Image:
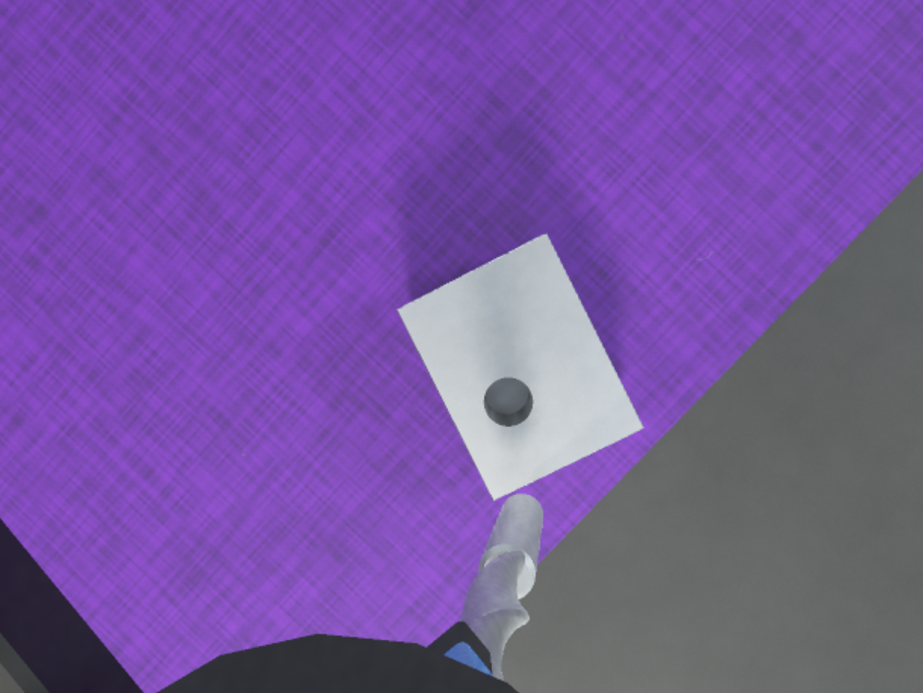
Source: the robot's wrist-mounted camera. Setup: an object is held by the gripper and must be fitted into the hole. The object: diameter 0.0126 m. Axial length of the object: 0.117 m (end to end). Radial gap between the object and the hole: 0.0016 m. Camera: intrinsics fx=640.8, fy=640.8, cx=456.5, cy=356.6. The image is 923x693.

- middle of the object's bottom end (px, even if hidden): (522, 513)
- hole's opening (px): (508, 402)
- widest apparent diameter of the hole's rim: 49 px
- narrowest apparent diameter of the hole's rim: 49 px
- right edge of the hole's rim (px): (533, 402)
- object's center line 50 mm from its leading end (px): (507, 570)
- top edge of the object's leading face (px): (522, 497)
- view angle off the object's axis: 15°
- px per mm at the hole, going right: 3.1
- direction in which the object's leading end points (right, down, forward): [0.17, -0.01, 0.99]
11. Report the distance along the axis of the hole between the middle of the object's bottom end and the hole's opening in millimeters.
Hard to tell from nearly end-on: probably 0 to 22 mm. A side view would help.
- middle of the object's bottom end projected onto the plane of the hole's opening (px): (520, 499)
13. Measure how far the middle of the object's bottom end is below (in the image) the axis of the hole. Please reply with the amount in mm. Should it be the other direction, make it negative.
31.6
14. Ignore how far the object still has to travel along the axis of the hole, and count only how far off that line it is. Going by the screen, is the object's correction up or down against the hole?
The correction is up on the screen.
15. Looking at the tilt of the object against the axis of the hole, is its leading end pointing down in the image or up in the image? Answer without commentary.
down
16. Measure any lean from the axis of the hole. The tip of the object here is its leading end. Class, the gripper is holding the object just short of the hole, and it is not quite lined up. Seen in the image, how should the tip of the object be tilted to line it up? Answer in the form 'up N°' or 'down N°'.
up 2°
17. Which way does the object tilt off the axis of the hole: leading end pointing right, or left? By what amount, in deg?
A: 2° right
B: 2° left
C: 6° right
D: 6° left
C
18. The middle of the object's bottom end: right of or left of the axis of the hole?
right
